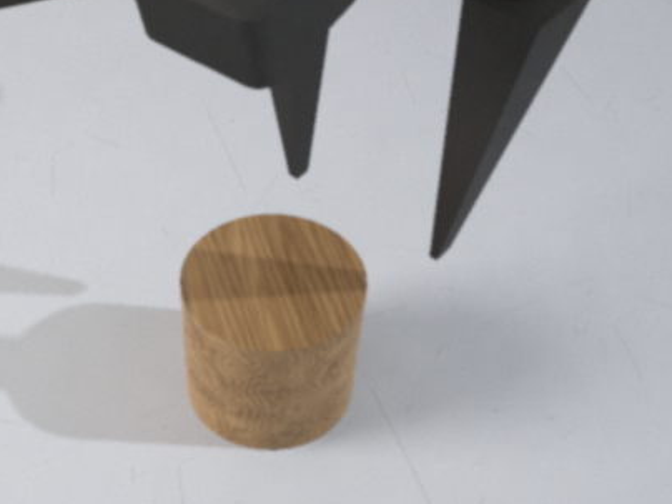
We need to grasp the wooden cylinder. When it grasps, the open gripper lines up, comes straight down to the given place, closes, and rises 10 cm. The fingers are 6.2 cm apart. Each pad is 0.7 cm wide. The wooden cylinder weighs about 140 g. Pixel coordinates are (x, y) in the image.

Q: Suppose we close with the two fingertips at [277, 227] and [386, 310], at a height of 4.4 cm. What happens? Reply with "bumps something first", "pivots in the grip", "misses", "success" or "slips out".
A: slips out
